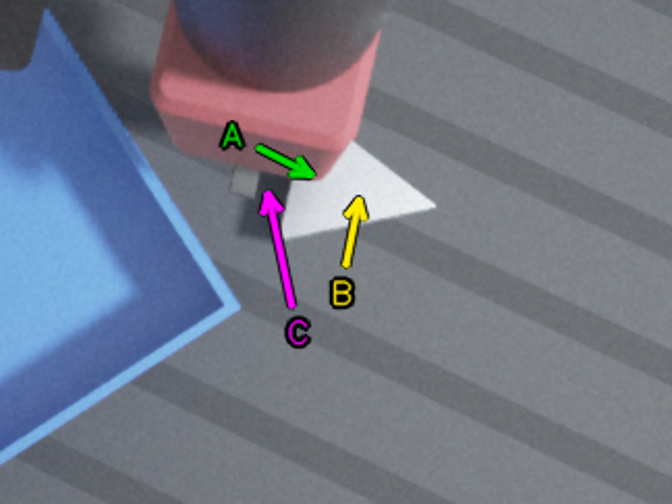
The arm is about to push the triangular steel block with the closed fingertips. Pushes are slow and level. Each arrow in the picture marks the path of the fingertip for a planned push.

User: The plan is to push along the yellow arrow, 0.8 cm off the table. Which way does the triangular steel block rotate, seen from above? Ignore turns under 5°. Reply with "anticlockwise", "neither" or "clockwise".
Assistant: anticlockwise
